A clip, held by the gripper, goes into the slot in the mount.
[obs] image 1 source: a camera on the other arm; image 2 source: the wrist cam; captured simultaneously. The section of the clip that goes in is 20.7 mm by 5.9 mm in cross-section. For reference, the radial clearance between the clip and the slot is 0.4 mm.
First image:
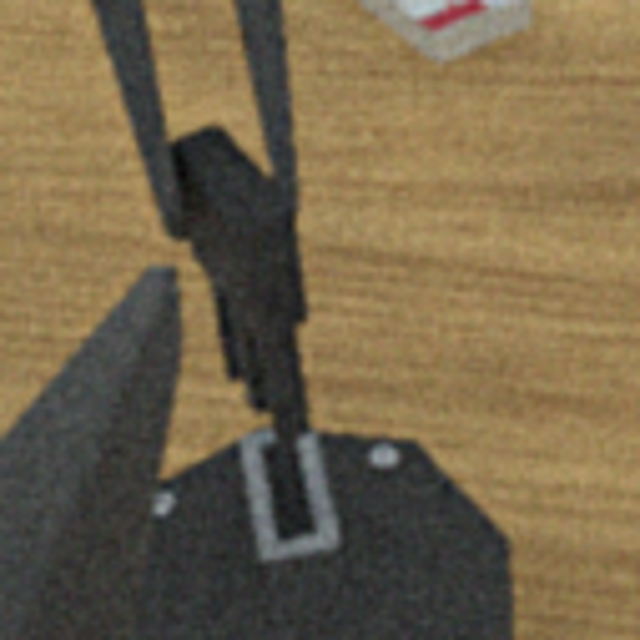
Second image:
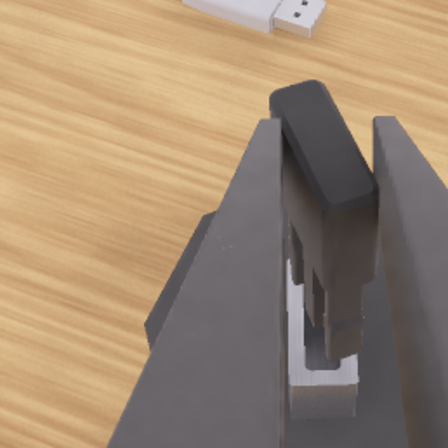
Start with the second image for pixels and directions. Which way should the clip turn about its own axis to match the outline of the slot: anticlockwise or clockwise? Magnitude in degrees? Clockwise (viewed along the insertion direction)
20 degrees clockwise
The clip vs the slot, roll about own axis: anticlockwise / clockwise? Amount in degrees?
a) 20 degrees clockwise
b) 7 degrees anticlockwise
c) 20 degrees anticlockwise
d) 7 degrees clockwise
c
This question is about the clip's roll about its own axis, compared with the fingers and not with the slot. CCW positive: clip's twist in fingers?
+20°
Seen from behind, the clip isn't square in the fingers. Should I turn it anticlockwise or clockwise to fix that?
clockwise
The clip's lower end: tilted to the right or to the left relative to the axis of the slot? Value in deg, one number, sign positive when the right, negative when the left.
+1
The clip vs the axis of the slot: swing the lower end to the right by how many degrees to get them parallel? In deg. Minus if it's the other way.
-1
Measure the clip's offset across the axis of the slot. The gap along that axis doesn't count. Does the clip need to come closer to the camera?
No.
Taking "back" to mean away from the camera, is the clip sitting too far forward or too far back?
too far forward
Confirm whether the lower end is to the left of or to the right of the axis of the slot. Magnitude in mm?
0.7 mm right
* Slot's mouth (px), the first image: x=287, y=488
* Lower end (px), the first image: x=268, y=403
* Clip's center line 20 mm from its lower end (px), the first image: x=253, y=314
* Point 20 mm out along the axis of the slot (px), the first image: x=272, y=405
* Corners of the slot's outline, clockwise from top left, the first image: x=258, y=445, x=297, y=437, x=318, y=534, x=277, y=543
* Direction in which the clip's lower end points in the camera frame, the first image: [0.04, 0.72, 0.69]
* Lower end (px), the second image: x=325, y=313
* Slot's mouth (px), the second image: x=321, y=318
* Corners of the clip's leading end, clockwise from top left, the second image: x=290, y=277, x=321, y=266, x=361, y=352, x=329, y=363
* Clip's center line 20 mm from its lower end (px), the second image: x=324, y=249
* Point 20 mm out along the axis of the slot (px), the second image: x=322, y=260
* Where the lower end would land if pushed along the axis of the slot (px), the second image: x=325, y=351
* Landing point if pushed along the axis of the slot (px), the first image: x=279, y=458
